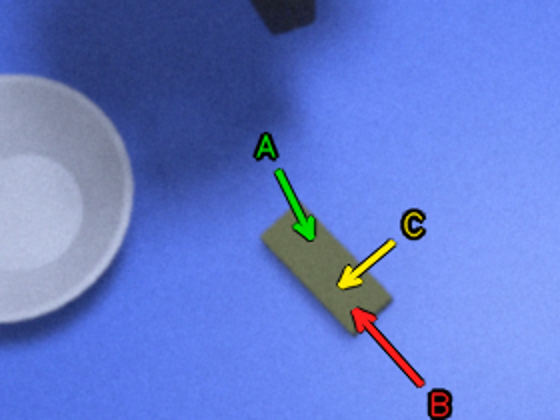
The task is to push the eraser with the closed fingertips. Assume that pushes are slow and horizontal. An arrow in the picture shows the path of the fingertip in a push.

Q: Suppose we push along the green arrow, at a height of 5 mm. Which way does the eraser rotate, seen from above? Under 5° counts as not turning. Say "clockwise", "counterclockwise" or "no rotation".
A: no rotation
